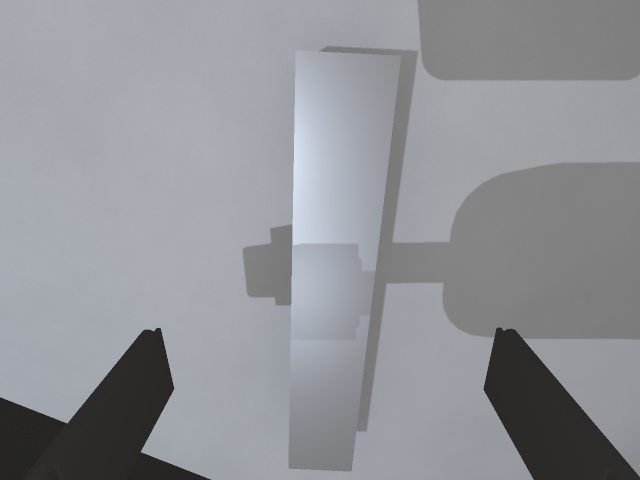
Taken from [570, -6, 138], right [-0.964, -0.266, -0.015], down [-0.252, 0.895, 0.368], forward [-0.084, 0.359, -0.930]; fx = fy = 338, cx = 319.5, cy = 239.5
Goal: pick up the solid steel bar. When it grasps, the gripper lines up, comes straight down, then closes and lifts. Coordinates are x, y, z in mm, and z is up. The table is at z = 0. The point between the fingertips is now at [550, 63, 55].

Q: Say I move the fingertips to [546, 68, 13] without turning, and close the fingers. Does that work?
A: Yes
